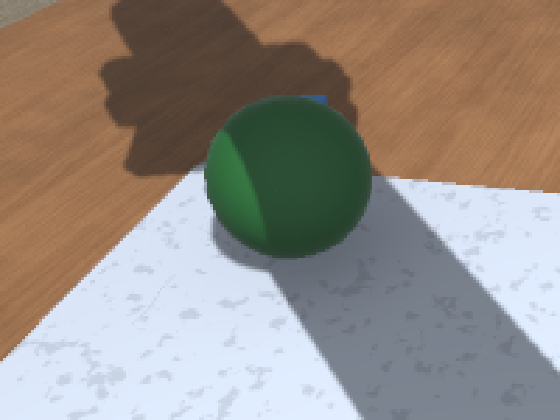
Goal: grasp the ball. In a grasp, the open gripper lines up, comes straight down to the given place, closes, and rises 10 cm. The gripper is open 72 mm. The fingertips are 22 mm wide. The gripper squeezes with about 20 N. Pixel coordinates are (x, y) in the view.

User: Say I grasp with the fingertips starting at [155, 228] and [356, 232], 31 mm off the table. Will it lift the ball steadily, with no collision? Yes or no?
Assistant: No
